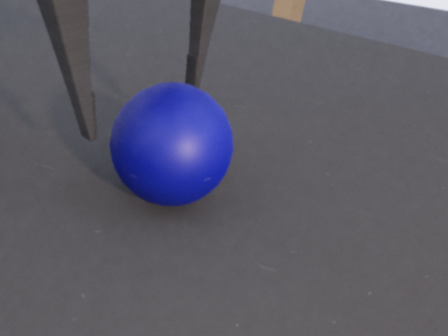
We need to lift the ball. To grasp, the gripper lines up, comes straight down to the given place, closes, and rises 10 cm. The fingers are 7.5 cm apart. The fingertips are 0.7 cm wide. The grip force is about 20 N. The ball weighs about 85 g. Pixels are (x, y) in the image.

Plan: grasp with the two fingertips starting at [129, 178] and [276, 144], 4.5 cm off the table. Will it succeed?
No
